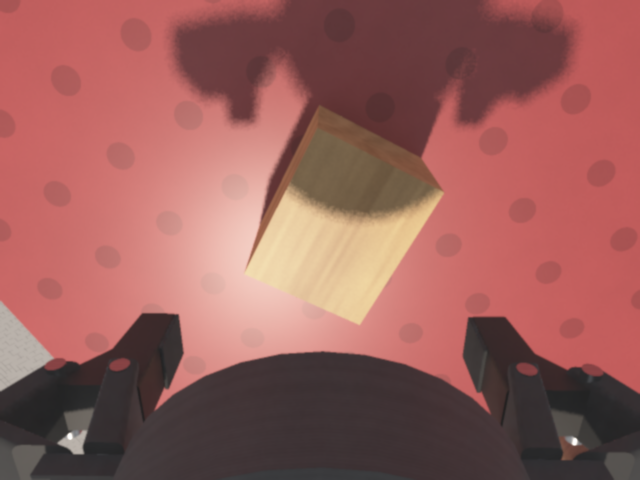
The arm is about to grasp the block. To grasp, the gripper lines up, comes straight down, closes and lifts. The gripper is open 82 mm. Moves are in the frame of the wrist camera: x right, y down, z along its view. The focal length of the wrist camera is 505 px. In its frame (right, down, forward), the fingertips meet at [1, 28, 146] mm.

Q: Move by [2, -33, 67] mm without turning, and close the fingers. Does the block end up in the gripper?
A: Yes

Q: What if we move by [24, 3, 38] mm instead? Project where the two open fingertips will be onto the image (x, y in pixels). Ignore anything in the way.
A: [276, 323] and [501, 326]

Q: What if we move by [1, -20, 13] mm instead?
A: [195, 262] and [455, 265]

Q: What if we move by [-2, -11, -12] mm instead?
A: [163, 301] and [471, 305]

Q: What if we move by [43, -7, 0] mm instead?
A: [328, 307] and [612, 310]
